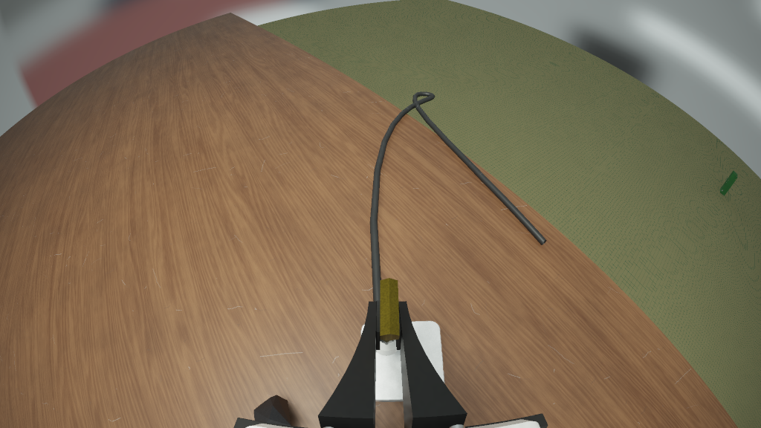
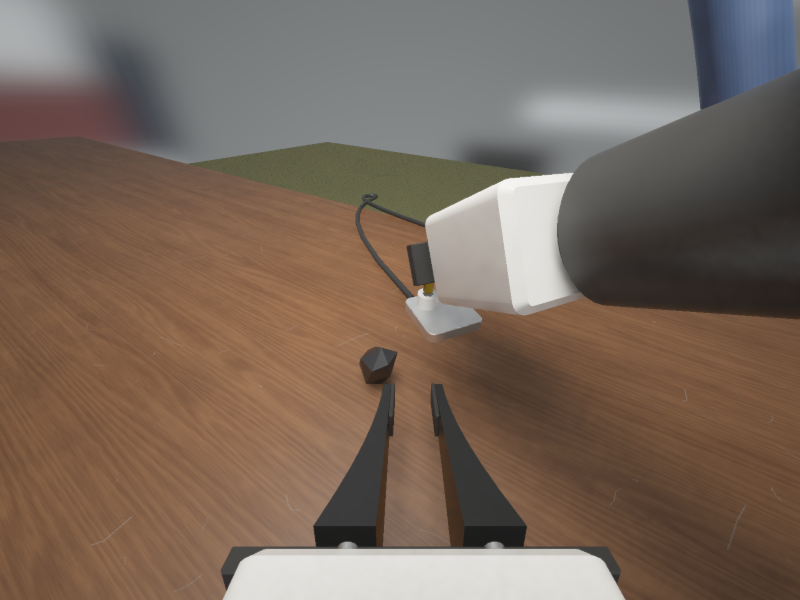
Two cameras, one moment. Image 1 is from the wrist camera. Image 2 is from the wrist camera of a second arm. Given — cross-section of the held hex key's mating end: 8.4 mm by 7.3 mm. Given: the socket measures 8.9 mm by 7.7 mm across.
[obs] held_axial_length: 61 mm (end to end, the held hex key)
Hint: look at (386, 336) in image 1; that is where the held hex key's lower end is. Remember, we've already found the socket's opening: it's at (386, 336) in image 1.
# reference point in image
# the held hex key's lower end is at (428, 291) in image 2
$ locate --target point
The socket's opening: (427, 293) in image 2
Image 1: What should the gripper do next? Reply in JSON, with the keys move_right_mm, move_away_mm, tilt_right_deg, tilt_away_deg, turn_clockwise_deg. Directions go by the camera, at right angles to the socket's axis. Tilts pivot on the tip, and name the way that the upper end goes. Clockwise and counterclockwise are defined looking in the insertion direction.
{"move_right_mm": 0.0, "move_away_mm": 0.0, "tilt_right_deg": 0, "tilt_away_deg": 0, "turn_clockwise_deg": 0}
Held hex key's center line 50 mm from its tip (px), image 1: (388, 299)
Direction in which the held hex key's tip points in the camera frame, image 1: [0.00, 0.66, 0.75]
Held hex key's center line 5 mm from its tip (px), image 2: (428, 286)
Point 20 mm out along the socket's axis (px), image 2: (429, 272)
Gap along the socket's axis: 0.19 cm
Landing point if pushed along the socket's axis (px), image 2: (427, 293)
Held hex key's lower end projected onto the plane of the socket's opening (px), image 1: (386, 337)
